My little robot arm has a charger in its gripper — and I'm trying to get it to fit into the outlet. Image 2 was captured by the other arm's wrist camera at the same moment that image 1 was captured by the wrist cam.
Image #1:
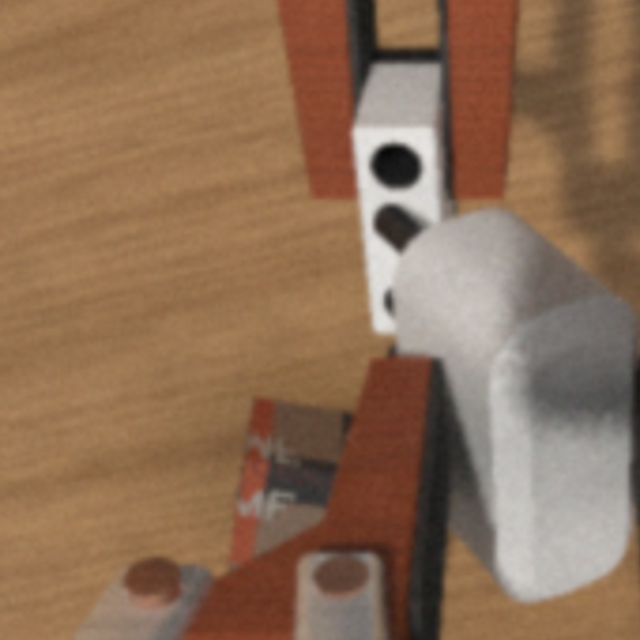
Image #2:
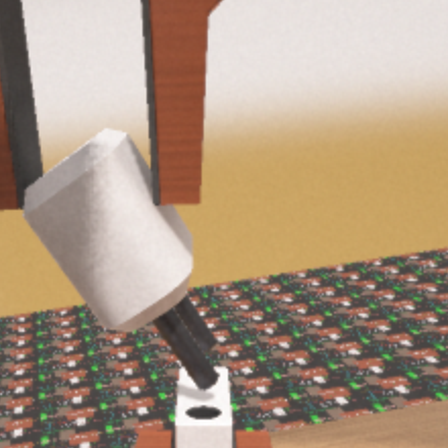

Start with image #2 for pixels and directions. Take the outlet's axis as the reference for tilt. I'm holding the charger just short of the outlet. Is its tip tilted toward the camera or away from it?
Away from the camera.
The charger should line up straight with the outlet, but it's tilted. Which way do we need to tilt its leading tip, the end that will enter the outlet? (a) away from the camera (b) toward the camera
b
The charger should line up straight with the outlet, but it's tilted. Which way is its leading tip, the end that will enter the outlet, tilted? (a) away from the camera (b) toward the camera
a
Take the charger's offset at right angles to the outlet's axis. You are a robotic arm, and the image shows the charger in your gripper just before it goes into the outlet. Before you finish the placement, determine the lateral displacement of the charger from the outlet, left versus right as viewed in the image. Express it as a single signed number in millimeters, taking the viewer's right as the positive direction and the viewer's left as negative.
+1 mm
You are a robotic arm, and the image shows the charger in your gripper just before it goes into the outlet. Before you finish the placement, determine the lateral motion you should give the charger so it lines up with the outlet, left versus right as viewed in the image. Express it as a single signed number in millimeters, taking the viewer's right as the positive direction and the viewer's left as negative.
-1 mm
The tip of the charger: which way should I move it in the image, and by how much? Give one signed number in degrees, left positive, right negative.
33°
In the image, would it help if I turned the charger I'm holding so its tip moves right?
No
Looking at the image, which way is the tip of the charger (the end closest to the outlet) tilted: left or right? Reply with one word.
right
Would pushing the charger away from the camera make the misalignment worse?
Yes
